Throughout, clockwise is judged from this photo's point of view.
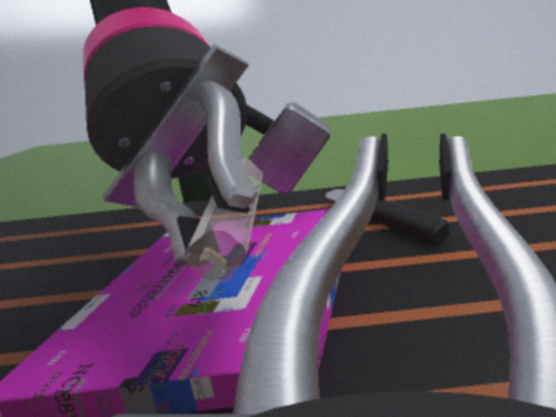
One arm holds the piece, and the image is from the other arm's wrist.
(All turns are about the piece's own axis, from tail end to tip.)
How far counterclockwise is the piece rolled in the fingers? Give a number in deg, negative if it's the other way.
-15.8
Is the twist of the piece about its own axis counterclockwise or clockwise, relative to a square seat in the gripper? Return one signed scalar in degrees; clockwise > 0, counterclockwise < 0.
15.8
